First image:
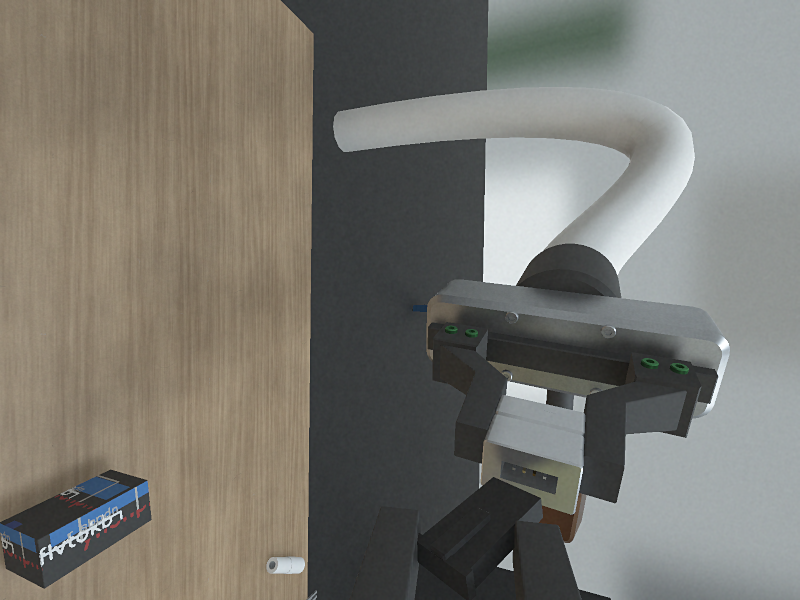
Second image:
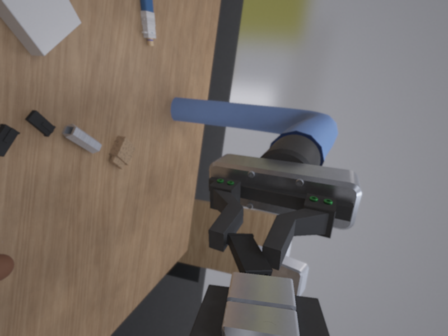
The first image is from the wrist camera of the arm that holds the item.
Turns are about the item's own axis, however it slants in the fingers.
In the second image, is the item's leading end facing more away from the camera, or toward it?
Toward

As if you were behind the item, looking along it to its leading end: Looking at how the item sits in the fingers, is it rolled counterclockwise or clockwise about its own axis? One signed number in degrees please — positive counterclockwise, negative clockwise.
10

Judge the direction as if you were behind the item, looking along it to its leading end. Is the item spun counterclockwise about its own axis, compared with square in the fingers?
Yes

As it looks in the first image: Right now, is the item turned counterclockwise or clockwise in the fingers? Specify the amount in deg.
Counterclockwise, 10 deg
